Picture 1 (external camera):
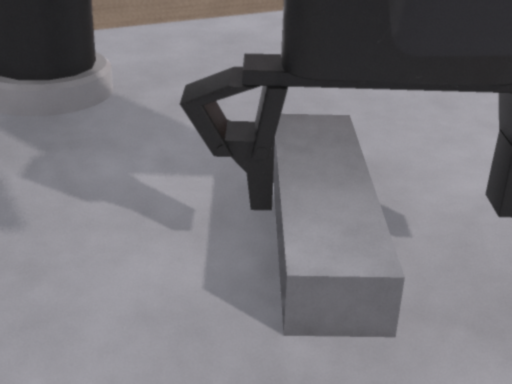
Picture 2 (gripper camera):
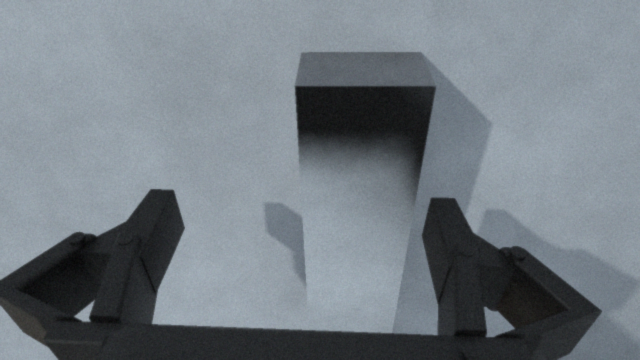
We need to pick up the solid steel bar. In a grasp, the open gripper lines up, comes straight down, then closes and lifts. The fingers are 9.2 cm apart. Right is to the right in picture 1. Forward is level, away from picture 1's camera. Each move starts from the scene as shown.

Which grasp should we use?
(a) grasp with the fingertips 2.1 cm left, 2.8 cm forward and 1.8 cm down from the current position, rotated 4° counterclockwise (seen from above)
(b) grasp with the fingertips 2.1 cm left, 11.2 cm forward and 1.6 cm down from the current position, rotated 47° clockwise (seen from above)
(a)

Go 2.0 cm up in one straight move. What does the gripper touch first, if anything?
Nothing

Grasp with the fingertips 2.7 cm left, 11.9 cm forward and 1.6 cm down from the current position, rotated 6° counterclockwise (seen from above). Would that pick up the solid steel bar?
No

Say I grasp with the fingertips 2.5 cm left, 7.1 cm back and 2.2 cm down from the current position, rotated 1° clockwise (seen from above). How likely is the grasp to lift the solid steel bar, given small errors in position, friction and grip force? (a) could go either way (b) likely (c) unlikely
c

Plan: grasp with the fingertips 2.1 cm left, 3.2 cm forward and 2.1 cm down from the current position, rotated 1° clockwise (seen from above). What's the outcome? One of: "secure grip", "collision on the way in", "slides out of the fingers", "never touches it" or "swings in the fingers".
secure grip

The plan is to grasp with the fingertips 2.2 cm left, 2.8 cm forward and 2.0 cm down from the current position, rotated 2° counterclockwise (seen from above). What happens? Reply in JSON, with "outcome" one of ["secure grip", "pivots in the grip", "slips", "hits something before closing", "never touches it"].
{"outcome": "secure grip"}

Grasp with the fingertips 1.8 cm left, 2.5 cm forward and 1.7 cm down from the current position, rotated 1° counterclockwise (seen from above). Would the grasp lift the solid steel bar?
Yes

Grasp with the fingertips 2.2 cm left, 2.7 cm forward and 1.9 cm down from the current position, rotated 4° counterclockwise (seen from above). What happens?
It's held firmly, and lifts cleanly.

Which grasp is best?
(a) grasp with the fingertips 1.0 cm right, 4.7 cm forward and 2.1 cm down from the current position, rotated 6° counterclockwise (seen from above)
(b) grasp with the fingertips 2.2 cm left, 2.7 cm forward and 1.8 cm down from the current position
(b)
